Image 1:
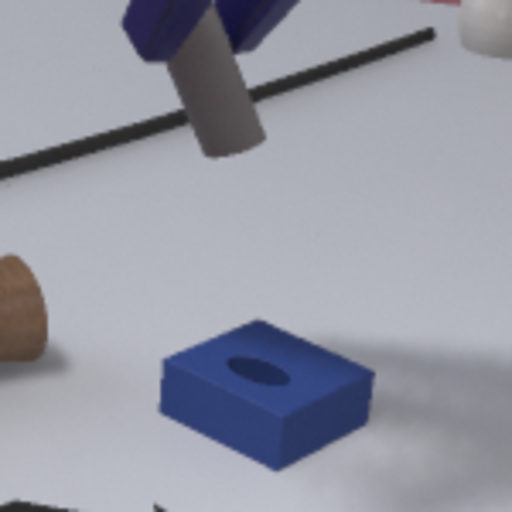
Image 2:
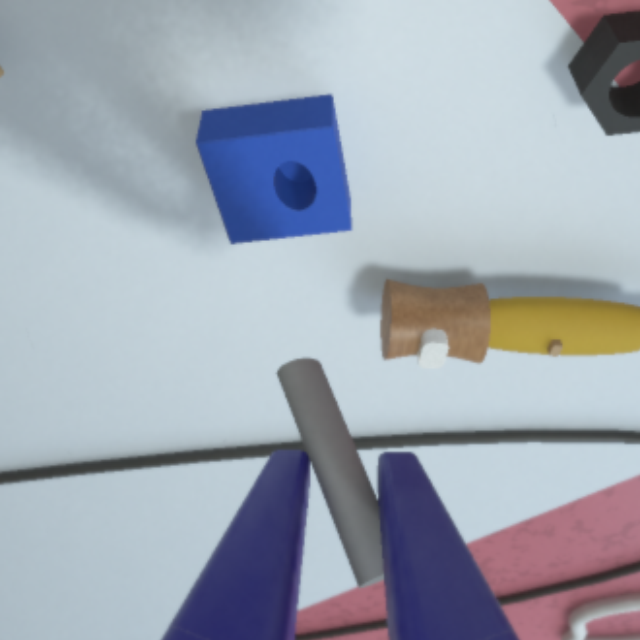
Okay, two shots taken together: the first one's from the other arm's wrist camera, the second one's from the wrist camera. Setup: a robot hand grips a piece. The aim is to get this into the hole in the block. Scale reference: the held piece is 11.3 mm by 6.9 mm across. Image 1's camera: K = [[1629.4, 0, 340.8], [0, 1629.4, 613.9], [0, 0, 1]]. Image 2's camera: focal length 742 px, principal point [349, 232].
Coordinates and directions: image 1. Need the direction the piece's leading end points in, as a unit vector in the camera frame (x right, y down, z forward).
[0.33, 0.73, 0.60]
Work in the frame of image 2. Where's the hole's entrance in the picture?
[294, 187]
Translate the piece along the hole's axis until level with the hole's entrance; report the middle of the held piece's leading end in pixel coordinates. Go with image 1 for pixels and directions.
[216, 350]
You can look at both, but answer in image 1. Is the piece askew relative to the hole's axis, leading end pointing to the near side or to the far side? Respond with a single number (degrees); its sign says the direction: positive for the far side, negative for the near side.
+4
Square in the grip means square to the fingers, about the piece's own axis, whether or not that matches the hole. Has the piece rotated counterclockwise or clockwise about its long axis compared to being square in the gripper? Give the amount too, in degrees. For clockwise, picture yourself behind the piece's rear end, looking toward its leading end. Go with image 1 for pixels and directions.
23° counterclockwise
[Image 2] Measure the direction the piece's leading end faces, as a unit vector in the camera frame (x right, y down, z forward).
[-0.39, -0.80, 0.46]
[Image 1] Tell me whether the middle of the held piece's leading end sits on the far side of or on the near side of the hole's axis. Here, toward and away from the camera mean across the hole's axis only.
Far side
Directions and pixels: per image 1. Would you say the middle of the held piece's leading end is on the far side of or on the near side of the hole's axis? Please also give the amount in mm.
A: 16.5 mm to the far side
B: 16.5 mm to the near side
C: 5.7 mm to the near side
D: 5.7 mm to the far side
D
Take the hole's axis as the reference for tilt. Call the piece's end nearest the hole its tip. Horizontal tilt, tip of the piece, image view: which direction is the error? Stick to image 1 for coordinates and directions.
Right
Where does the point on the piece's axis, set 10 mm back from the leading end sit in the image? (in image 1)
[211, 87]
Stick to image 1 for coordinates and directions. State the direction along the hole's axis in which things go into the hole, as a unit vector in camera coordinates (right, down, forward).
[-0.12, 0.81, 0.57]
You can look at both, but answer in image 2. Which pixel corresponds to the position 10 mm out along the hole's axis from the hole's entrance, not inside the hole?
[293, 222]
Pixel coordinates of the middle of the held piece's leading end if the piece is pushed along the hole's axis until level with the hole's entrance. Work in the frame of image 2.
[304, 222]
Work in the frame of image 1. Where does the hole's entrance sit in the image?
[259, 370]
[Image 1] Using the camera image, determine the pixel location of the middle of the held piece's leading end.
[234, 145]
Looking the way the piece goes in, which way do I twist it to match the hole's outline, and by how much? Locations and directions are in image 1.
Clockwise, 18°
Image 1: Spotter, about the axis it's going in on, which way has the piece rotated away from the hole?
Counterclockwise
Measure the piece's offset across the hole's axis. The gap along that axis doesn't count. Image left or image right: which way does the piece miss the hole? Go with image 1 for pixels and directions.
Image left
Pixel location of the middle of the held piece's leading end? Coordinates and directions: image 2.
[299, 369]
